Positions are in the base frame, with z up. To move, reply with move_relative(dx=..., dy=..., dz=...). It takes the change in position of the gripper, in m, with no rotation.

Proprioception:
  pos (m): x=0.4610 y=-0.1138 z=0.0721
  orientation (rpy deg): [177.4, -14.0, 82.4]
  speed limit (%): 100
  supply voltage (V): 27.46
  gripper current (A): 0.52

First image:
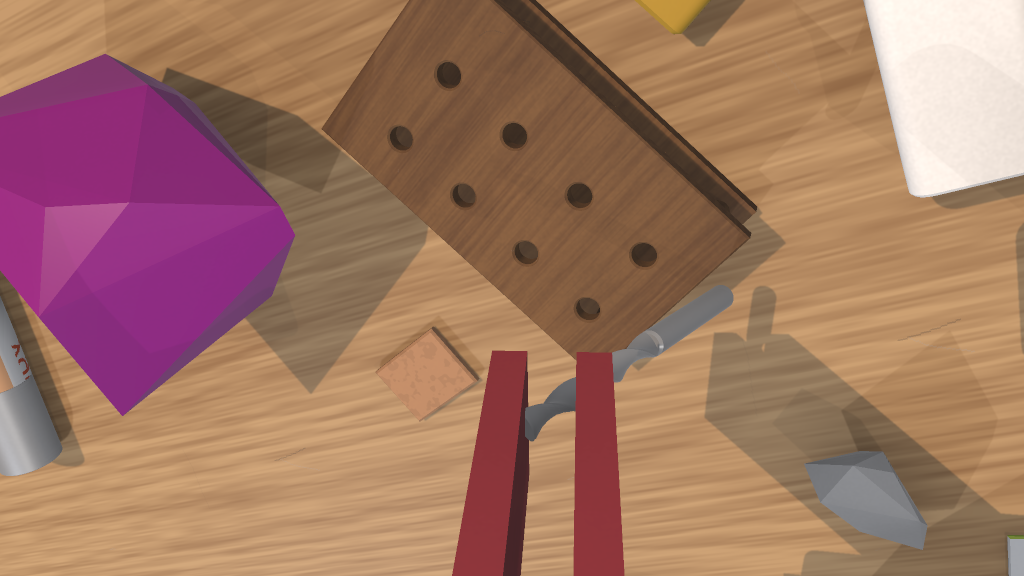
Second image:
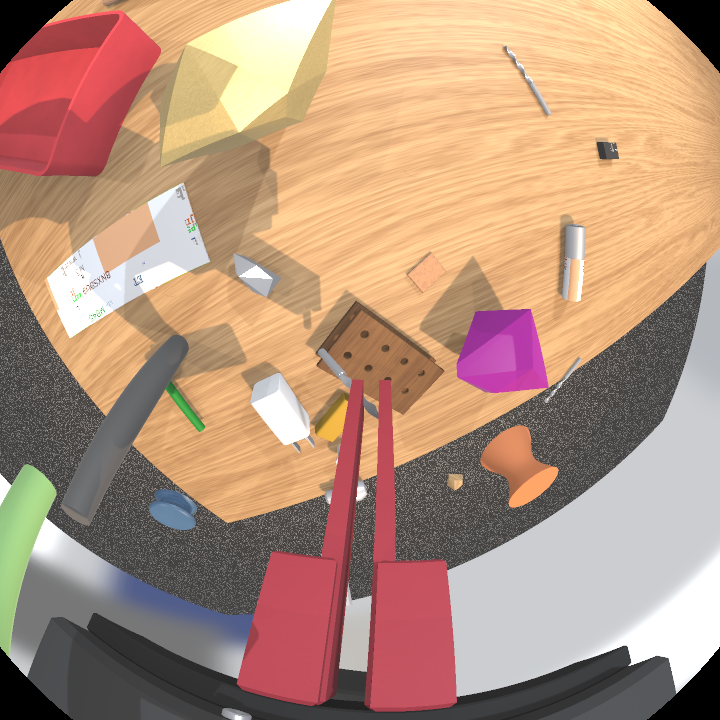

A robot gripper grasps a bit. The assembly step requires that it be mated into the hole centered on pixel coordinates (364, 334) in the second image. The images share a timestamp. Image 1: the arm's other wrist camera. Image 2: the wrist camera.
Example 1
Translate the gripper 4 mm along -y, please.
move_relative(dx=0.0000, dy=-0.0040, dz=0.0000)
